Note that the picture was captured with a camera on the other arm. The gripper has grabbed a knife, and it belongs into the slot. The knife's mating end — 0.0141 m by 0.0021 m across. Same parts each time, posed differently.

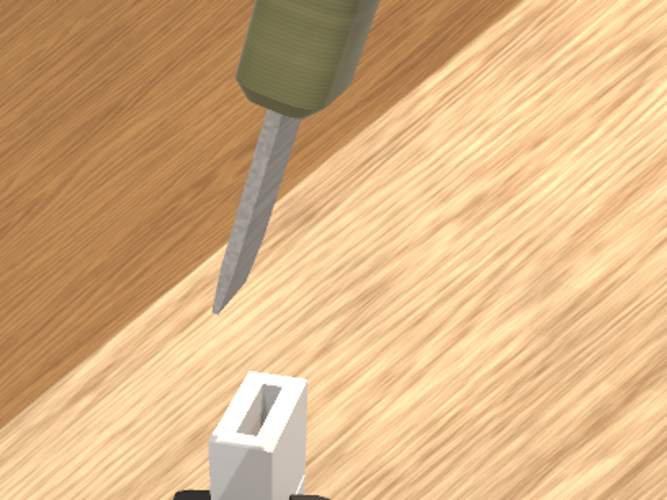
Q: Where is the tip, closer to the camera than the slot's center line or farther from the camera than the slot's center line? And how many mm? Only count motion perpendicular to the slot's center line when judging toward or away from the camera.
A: 1 mm farther

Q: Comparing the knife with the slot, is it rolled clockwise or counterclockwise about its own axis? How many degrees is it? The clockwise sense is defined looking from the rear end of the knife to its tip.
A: 1 degree clockwise

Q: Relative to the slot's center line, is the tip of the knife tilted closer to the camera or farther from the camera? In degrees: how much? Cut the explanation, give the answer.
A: 2 degrees farther
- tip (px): (229, 296)
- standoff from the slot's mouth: 21 mm

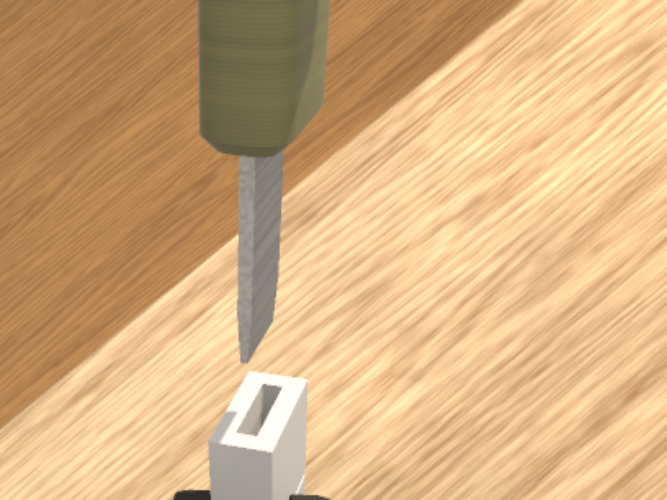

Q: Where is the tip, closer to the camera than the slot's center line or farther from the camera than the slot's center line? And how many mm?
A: 5 mm closer

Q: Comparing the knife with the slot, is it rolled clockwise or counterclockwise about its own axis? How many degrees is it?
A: 0 degrees

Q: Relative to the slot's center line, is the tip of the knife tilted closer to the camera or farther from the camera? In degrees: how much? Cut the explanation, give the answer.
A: 1 degree farther
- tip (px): (257, 341)
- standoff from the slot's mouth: 16 mm

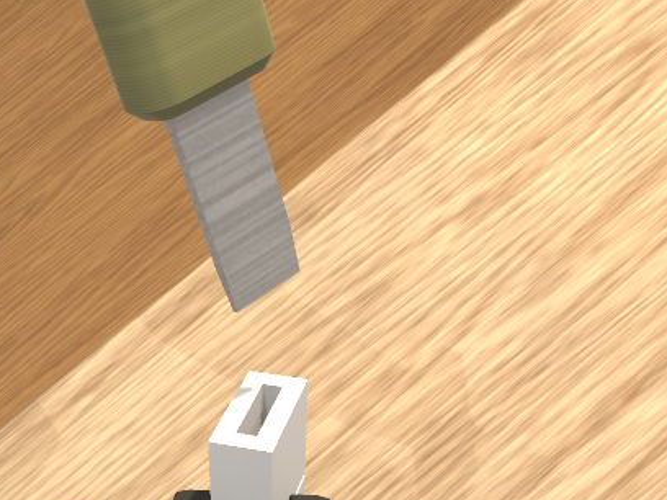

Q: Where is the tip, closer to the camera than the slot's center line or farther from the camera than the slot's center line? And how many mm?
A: 5 mm farther

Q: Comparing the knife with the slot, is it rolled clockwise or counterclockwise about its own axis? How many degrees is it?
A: 33 degrees clockwise

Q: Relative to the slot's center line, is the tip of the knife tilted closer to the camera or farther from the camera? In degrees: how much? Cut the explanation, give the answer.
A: 1 degree closer
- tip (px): (267, 291)
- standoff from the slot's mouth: 20 mm

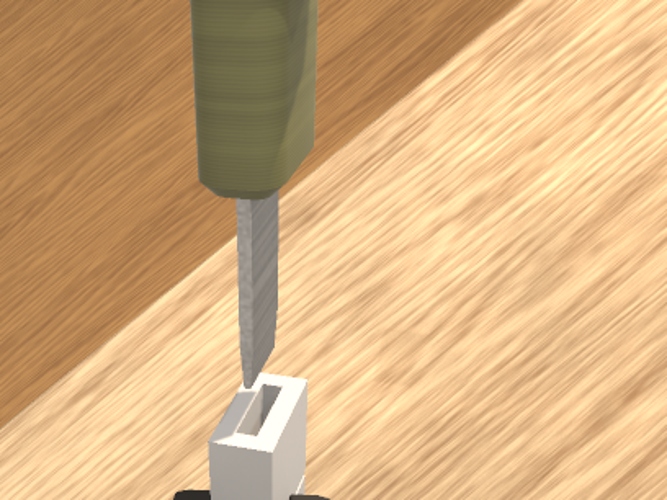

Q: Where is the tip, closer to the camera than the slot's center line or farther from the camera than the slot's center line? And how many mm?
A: 0 mm

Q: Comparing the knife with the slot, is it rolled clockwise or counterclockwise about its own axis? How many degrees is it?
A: 0 degrees

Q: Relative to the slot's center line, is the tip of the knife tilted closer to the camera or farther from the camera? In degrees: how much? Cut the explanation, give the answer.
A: 0 degrees
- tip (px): (259, 367)
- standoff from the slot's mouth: 8 mm

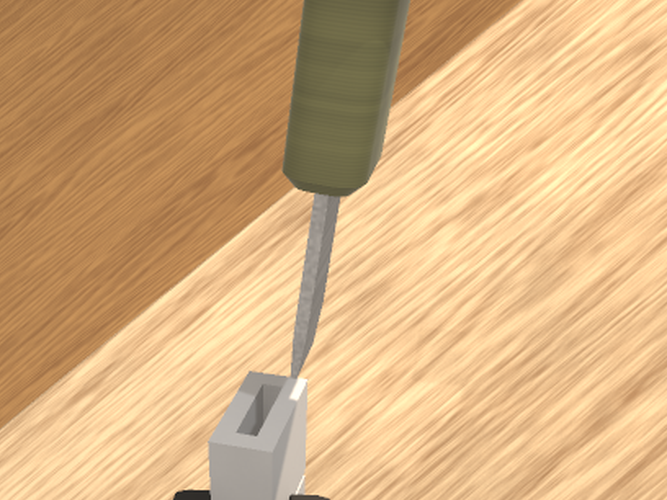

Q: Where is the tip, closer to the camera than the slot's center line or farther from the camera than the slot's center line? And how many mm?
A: 8 mm farther

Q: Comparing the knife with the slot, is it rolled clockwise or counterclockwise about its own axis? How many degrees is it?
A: 2 degrees counterclockwise

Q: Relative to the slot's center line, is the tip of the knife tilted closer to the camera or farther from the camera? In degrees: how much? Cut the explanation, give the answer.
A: 2 degrees closer
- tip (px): (302, 360)
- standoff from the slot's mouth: 5 mm

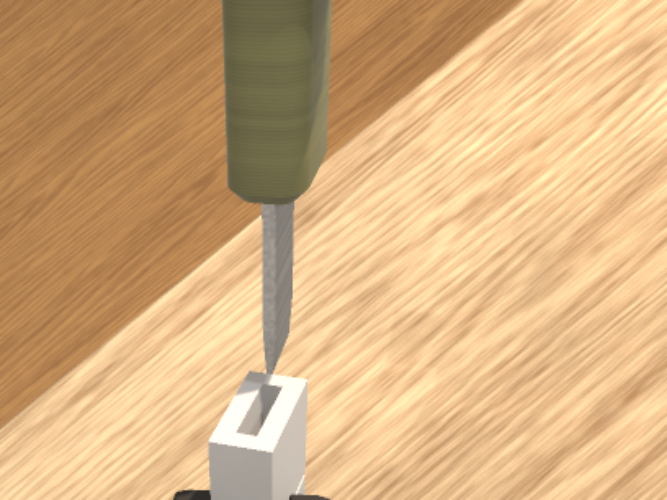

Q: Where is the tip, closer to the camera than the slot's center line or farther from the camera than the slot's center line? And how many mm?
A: 14 mm farther

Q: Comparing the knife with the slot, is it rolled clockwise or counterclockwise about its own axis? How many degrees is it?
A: 3 degrees counterclockwise

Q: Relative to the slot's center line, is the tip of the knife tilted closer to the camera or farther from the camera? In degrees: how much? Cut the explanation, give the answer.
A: 2 degrees farther
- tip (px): (278, 353)
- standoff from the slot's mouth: 3 mm

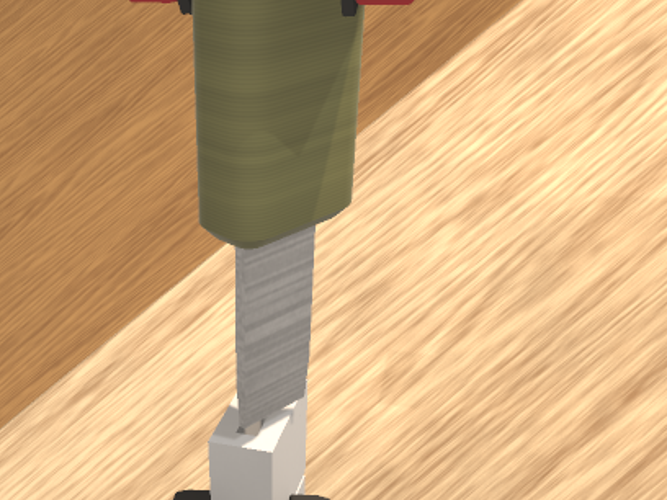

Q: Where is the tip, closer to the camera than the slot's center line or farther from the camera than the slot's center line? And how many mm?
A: 5 mm closer

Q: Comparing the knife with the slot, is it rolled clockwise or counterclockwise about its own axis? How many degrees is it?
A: 29 degrees clockwise

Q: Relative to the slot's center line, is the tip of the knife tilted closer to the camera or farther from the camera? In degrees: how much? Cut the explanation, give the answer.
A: 0 degrees
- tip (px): (272, 411)
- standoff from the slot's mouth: 3 mm

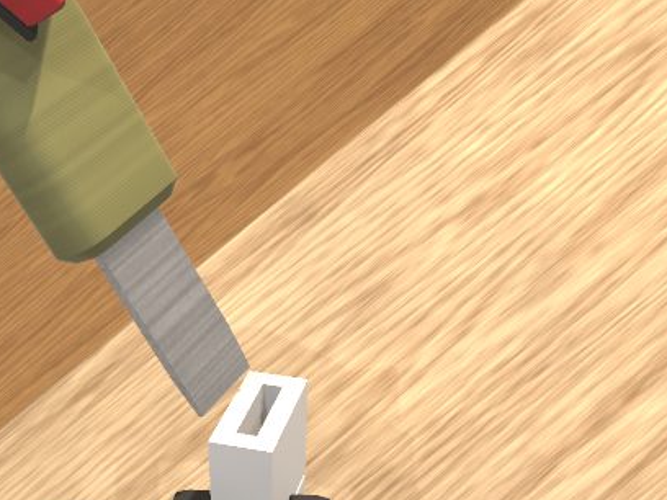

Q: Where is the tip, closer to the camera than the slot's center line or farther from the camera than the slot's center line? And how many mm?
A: 2 mm farther

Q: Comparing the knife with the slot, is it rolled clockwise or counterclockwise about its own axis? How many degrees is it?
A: 21 degrees clockwise

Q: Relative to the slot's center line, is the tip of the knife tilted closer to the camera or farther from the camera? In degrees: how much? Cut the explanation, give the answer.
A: 7 degrees closer
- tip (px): (225, 391)
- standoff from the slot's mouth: 3 mm
